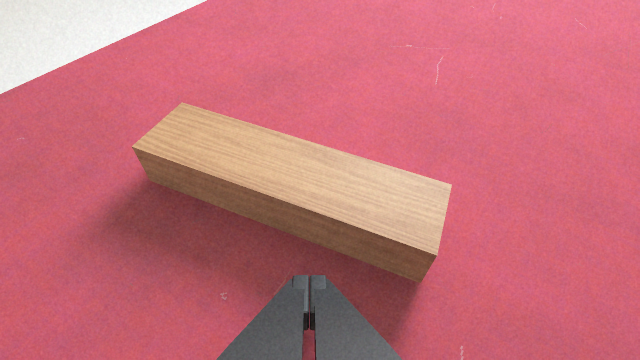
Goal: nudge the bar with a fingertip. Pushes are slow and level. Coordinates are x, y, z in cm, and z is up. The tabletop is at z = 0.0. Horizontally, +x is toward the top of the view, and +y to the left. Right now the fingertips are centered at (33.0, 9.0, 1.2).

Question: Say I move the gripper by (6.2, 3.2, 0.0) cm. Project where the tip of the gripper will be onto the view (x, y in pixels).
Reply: (246, 161)

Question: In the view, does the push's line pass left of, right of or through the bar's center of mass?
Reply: Left of it

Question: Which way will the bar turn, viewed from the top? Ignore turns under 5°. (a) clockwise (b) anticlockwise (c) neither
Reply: a

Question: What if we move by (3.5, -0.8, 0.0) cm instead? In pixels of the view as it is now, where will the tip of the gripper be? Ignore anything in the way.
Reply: (328, 207)
